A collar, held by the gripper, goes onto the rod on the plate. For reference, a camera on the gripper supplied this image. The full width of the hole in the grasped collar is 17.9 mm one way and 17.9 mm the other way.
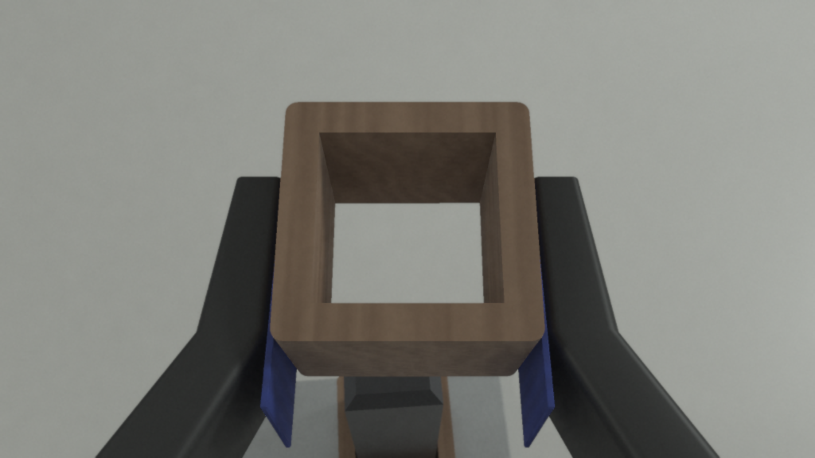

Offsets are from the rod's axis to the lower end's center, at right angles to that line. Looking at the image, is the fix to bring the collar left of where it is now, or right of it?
The fix is to bring it left.

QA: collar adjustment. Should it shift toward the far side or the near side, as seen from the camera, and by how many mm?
Far side, 2.1 mm

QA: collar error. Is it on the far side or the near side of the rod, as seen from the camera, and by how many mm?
Near side, 2.1 mm

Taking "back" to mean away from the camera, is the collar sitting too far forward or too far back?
too far forward

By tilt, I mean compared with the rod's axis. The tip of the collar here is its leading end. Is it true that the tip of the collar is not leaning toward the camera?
Yes

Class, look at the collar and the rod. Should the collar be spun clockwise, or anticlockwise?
anticlockwise

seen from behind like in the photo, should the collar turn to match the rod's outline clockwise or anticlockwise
anticlockwise
